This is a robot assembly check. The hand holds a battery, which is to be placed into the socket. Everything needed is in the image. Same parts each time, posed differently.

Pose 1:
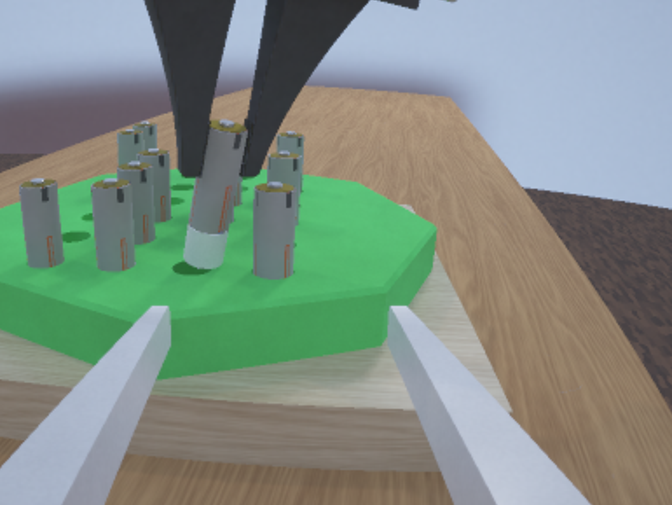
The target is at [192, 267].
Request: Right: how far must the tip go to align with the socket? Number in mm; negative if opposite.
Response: -3.8
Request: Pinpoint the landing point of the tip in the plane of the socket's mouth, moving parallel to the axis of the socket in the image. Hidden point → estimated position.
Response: [203, 265]
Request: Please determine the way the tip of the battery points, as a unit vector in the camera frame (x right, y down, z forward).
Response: [-0.20, 0.84, 0.50]

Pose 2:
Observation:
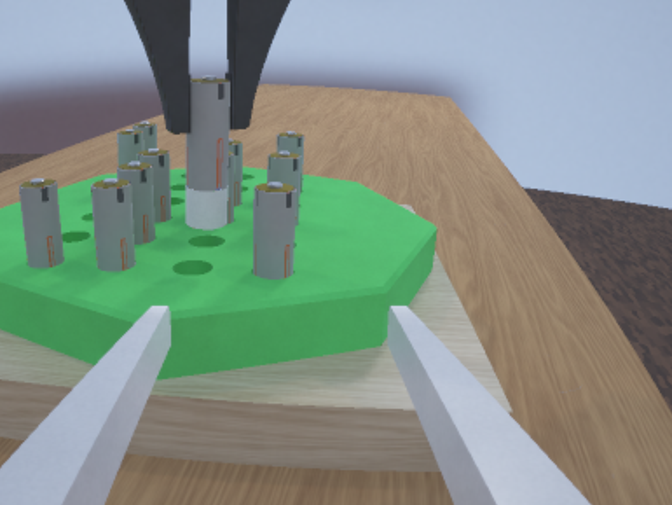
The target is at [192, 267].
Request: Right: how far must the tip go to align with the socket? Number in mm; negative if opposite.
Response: -5.2
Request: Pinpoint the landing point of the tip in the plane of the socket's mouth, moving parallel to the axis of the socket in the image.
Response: [207, 265]
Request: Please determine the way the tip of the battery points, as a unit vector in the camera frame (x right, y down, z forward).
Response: [-0.05, 0.90, 0.43]

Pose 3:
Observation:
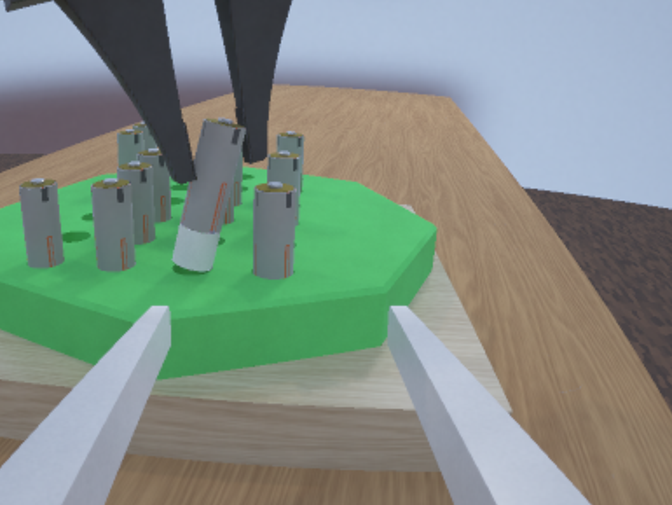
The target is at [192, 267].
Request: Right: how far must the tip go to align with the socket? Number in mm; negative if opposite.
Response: 0.2
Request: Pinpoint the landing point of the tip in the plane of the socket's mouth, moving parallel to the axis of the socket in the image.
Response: [192, 272]
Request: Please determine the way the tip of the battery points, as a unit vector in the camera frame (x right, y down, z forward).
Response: [-0.25, 0.91, 0.33]

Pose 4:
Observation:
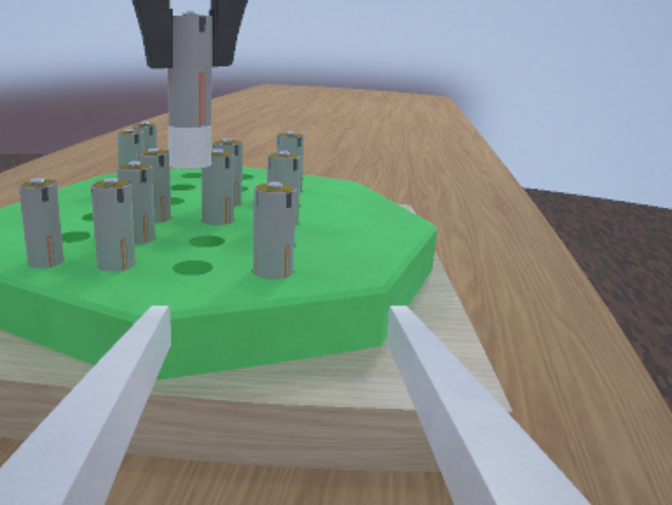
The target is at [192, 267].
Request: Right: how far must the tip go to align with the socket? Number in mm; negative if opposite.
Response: 0.0
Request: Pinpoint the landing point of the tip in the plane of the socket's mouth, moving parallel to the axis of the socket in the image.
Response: [192, 267]
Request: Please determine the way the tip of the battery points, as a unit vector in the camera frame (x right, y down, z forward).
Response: [-0.03, 0.92, 0.40]

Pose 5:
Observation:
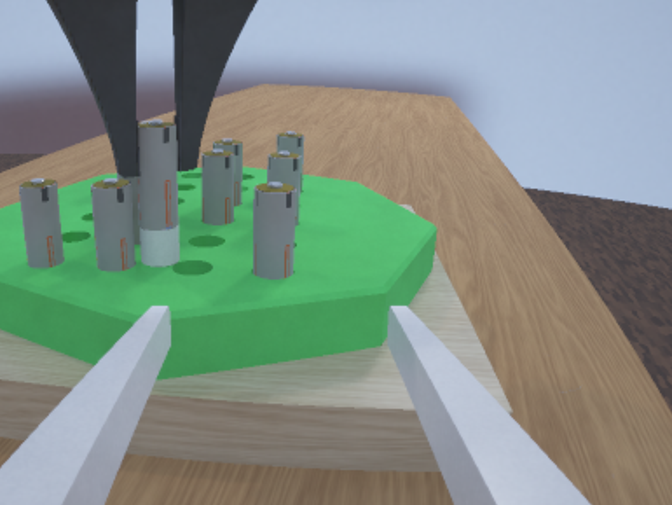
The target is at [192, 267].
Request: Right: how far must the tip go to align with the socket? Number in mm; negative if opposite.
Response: 11.5
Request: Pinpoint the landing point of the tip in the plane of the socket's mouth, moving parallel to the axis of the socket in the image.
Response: [160, 260]
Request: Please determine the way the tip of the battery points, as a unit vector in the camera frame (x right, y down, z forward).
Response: [-0.03, 0.92, 0.40]

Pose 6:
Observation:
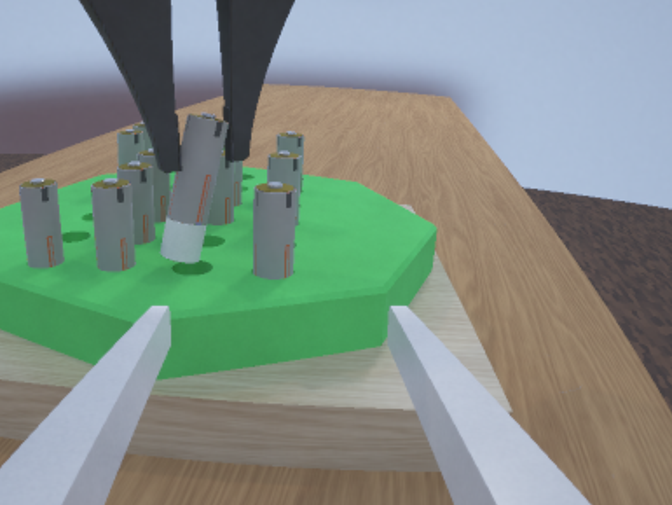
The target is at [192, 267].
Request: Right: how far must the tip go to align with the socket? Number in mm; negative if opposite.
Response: 4.5
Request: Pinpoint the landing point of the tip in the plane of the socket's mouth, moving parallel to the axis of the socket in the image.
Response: [180, 267]
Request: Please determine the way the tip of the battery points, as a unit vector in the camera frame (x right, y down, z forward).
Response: [-0.23, 0.93, 0.28]

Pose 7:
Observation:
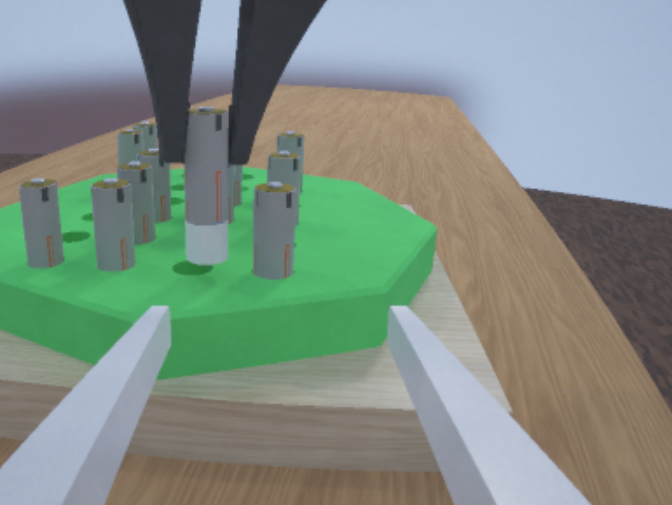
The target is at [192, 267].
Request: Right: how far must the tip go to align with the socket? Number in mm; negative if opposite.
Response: -5.2
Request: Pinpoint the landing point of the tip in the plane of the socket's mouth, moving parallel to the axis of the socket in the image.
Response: [207, 275]
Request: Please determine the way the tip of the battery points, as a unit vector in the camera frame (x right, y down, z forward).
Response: [-0.03, 0.92, 0.40]
